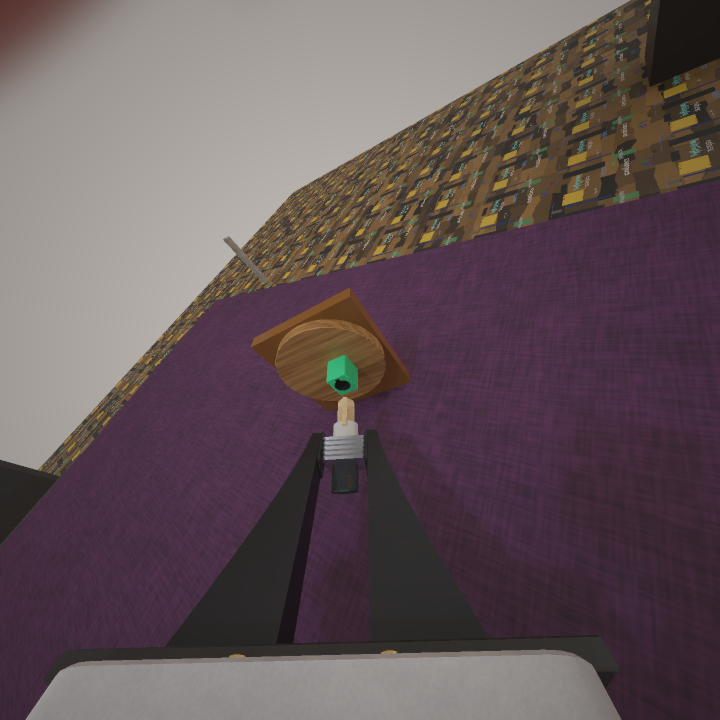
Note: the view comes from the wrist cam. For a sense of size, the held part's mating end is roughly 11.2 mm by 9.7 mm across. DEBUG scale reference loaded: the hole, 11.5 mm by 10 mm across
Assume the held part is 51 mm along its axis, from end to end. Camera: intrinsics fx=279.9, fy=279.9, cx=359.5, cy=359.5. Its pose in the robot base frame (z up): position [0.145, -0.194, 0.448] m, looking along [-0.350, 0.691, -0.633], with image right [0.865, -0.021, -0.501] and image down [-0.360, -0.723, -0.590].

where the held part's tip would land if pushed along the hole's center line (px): (346, 389)
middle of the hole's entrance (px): (342, 385)
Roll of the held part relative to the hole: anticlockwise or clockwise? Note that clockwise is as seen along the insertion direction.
clockwise
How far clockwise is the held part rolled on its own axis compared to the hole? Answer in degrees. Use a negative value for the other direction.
25
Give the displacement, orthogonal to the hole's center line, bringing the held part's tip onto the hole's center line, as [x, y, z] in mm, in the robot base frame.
[0.1, 0.0, 4.7]
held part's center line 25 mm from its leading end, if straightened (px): (345, 441)
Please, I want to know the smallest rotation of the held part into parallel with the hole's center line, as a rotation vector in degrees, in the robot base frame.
[0, 0, 0]
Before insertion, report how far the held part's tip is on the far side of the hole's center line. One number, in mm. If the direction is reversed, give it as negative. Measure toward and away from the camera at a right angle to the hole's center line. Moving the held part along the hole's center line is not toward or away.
3.9
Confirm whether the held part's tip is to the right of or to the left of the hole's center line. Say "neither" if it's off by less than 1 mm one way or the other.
right
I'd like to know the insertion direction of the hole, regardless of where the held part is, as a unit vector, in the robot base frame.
[0.00, 1.00, 0.00]
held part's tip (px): (346, 402)
